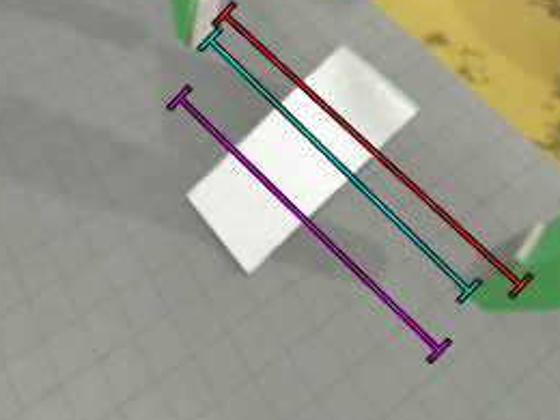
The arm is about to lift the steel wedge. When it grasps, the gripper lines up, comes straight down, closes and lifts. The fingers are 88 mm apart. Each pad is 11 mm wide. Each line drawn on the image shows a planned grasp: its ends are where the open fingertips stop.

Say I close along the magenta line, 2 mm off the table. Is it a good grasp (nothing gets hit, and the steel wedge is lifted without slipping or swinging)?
Yes.
